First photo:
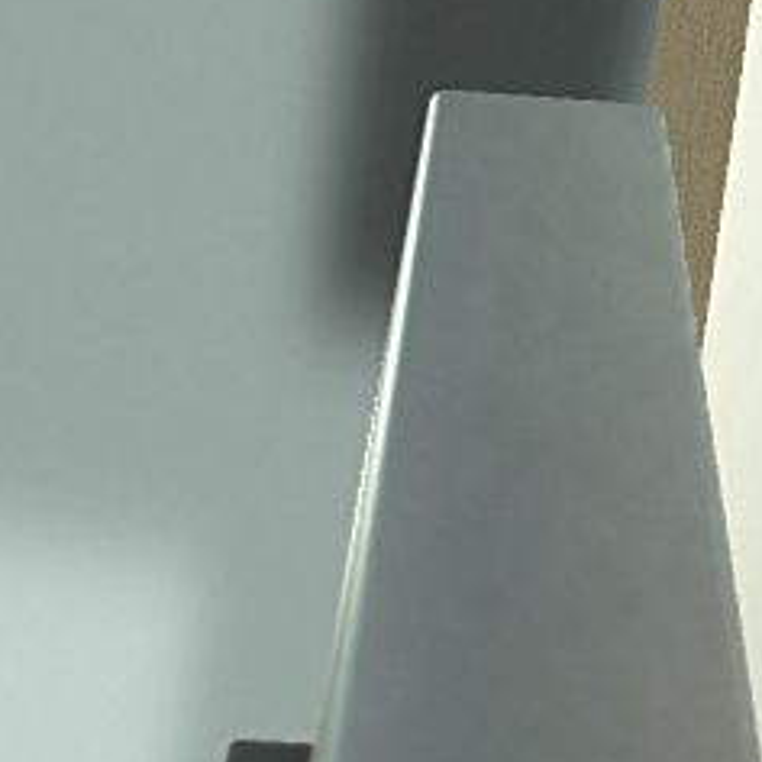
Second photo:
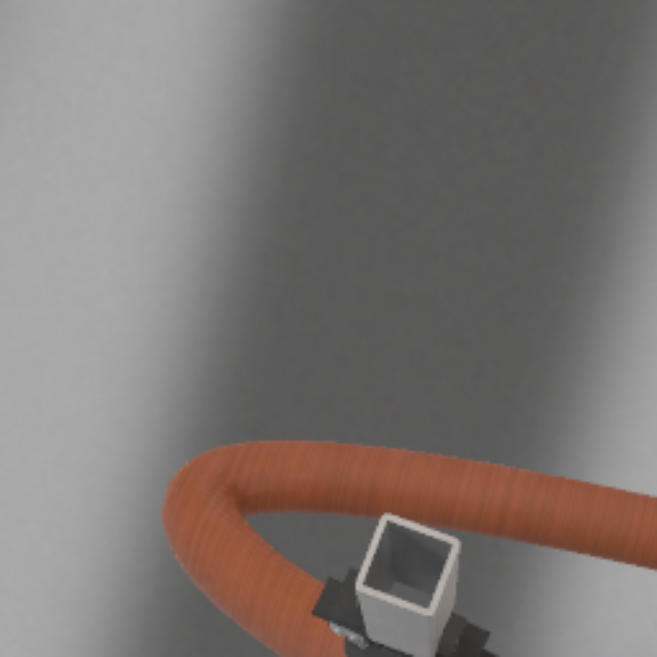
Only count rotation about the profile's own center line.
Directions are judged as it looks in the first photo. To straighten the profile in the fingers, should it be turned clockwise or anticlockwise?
Anticlockwise
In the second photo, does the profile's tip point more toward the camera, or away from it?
Toward
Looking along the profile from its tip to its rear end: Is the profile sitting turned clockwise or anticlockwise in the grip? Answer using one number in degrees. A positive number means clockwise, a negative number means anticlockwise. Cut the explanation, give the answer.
-5
